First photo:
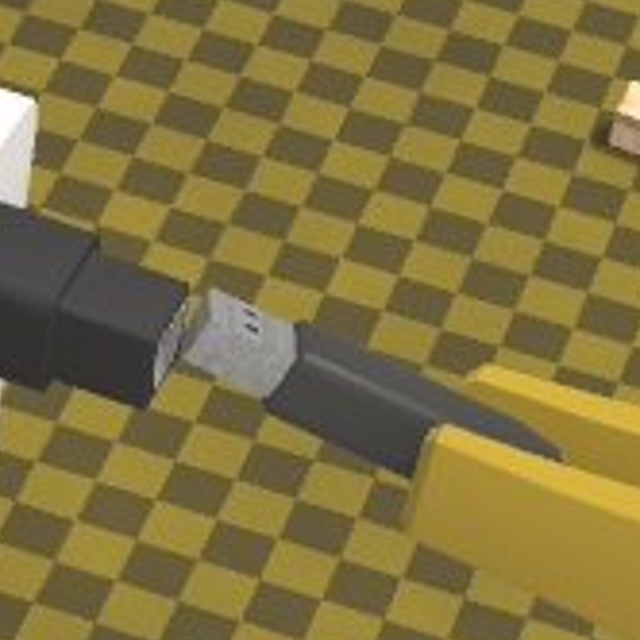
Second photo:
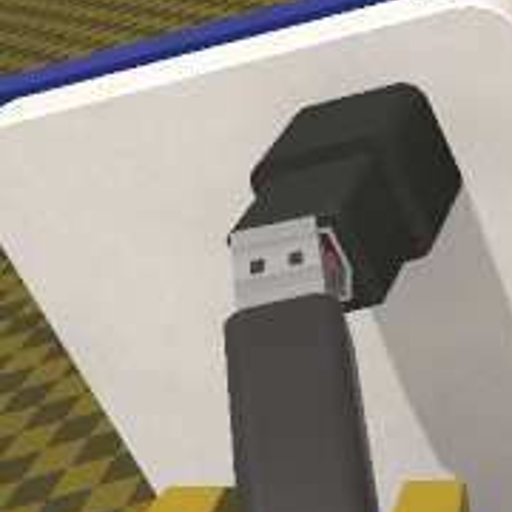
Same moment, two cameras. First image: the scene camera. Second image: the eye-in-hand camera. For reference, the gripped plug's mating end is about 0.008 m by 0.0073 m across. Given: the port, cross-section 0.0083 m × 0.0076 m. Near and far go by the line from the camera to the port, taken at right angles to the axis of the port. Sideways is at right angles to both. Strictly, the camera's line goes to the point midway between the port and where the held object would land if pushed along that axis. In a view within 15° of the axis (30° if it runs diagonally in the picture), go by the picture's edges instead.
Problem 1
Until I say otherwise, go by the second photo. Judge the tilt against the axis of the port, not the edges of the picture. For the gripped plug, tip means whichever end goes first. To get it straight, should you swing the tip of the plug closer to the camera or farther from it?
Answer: farther
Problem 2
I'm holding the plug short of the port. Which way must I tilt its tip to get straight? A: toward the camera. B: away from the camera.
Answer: B
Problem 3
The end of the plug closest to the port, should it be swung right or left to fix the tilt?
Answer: It should be swung right.
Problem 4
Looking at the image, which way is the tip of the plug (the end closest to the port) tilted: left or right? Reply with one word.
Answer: left
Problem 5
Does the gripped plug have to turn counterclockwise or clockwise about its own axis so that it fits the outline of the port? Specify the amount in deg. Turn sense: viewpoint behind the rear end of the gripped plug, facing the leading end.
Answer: counterclockwise, 14.8°
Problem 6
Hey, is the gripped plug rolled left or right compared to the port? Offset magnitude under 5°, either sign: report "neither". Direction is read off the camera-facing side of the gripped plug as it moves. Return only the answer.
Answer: right
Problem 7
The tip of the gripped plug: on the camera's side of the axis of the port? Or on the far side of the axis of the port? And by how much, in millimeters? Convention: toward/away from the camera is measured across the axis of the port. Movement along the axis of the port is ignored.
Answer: camera's side, 3 mm
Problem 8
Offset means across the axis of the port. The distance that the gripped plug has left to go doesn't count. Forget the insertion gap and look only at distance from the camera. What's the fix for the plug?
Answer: Move it away from the camera.
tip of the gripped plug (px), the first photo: (195, 324)
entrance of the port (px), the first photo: (168, 347)
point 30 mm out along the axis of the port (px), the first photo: (398, 427)
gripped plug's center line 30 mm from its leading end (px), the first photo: (409, 424)
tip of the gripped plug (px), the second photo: (280, 247)
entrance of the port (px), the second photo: (305, 271)
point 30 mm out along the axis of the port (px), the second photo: (192, 452)
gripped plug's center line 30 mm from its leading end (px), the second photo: (307, 483)
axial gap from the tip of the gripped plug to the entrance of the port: 3 mm
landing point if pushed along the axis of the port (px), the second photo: (289, 233)
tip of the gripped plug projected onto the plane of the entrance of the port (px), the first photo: (174, 317)
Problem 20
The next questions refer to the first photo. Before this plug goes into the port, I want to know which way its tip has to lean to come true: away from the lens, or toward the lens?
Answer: Away from the lens
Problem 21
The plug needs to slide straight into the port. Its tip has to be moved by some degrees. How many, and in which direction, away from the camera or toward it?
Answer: 25.0 degrees, away from the camera.
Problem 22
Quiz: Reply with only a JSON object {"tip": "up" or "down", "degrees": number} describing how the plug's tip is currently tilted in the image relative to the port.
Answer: {"tip": "up", "degrees": 5.8}
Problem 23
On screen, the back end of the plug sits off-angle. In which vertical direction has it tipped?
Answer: Down
